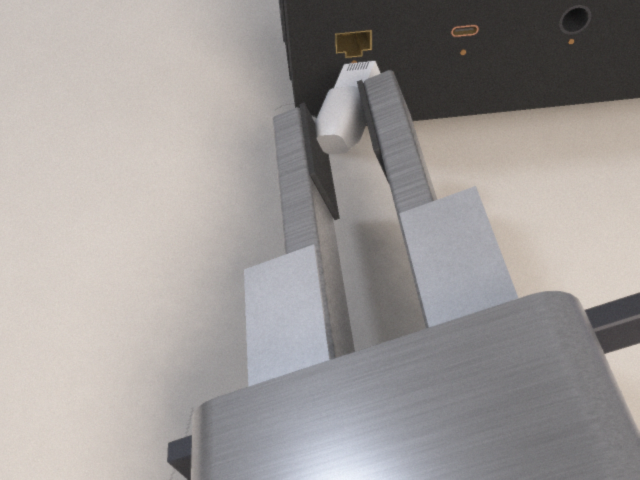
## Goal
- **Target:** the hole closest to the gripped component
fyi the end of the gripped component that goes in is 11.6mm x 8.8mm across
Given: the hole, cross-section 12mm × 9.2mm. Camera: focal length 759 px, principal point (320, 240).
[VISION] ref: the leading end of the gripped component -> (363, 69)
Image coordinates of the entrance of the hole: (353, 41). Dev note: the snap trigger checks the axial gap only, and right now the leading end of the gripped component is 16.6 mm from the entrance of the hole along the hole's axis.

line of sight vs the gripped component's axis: 45°
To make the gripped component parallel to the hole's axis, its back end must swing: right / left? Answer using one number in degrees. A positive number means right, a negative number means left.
26
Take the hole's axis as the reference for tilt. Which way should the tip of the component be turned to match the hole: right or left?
Left
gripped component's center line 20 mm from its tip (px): (346, 110)
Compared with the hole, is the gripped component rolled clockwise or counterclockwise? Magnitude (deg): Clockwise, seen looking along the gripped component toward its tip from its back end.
19° counterclockwise
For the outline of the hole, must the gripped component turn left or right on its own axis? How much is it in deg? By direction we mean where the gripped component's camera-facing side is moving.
19° right
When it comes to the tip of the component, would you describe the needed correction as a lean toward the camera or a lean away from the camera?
Away
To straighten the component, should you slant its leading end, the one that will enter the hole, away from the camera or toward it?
away
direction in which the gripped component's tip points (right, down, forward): [0.31, -0.79, 0.53]
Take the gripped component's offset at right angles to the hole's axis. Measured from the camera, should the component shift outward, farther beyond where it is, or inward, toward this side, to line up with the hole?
Inward
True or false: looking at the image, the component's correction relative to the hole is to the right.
False
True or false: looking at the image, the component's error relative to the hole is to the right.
True
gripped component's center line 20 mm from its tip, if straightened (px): (371, 102)
